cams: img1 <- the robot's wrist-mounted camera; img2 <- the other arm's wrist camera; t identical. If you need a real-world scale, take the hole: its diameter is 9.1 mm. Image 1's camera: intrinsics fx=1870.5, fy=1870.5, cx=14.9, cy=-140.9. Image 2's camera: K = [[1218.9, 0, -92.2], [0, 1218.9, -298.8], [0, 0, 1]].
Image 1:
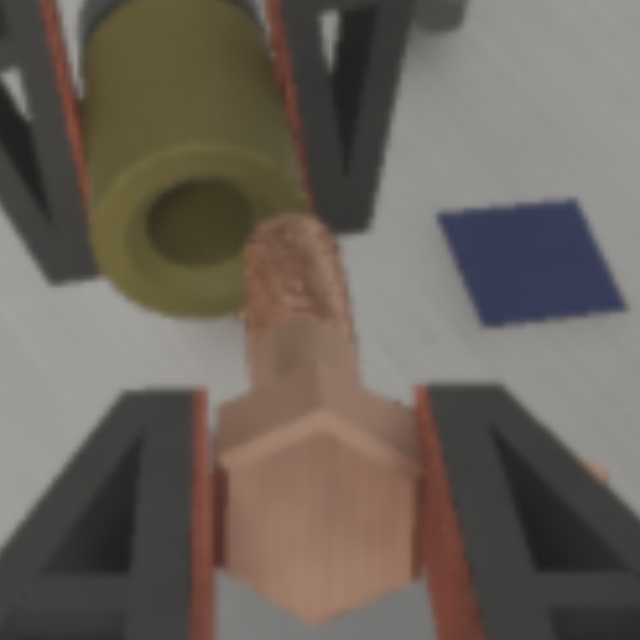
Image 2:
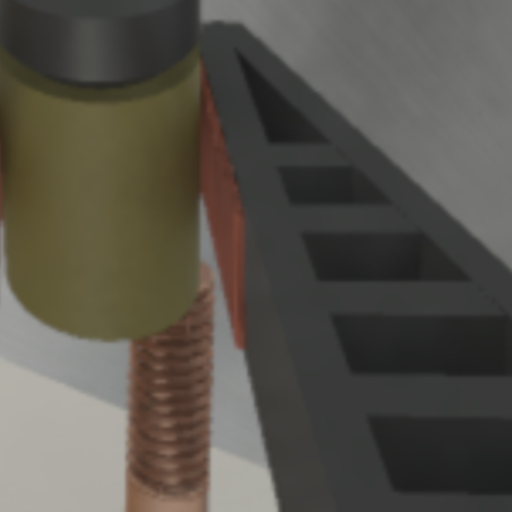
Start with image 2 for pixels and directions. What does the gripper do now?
Tilt the held part's rear end 2° right and 17° away from the camera, pivoting on its tip. Shift the held part 6.6 mm left and 2.9 mm toward the camera. Then guide it straight in.
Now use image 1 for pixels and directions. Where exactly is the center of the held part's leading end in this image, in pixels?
(292, 258)
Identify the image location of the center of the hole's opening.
(202, 237)
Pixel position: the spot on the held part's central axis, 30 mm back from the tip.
(311, 443)
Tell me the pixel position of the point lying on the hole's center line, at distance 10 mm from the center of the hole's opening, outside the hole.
(215, 319)
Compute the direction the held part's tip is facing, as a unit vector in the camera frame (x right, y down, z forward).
[0.11, -0.19, 0.98]
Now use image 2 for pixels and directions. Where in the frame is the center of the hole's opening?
(101, 270)
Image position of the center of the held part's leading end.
(173, 268)
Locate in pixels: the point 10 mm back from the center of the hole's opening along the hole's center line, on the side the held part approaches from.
(103, 358)
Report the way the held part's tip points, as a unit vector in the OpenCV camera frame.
[0.03, -1.00, 0.01]
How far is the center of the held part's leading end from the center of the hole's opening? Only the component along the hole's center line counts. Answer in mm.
1.6 mm
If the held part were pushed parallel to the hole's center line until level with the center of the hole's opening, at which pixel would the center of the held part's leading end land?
(173, 254)
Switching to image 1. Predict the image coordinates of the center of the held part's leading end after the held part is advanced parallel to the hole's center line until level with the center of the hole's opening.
(290, 246)
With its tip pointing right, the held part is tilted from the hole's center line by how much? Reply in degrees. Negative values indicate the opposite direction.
3
